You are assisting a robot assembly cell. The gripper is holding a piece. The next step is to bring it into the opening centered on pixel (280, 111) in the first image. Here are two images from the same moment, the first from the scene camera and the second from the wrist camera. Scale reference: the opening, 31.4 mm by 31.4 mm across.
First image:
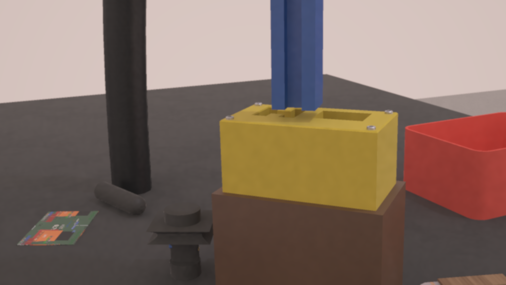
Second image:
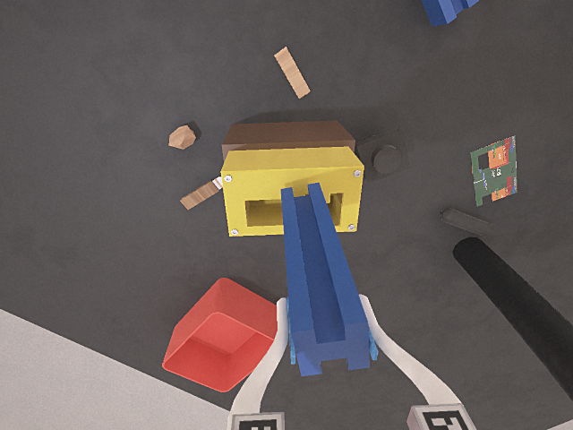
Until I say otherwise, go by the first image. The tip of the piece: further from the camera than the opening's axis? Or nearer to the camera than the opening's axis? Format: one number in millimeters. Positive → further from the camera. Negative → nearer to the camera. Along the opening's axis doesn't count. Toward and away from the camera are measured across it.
-18.5
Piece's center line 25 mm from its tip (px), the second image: [305, 218]
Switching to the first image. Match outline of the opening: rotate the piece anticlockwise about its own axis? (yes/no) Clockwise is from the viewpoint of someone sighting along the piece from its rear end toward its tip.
No
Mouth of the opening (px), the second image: [322, 210]
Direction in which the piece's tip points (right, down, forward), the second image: [-0.03, -0.50, 0.86]
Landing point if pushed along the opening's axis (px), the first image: [297, 116]
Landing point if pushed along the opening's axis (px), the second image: [301, 198]
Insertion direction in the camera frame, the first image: [0.03, 0.97, 0.25]
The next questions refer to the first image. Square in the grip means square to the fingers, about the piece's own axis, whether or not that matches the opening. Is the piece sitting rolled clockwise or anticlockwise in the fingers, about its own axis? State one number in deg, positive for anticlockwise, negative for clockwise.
9
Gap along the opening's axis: 7.7 mm
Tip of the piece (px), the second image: [302, 202]
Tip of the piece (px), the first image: [297, 106]
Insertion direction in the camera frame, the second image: [-0.03, -0.49, 0.87]
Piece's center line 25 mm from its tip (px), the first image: [297, 70]
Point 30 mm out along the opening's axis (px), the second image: [329, 230]
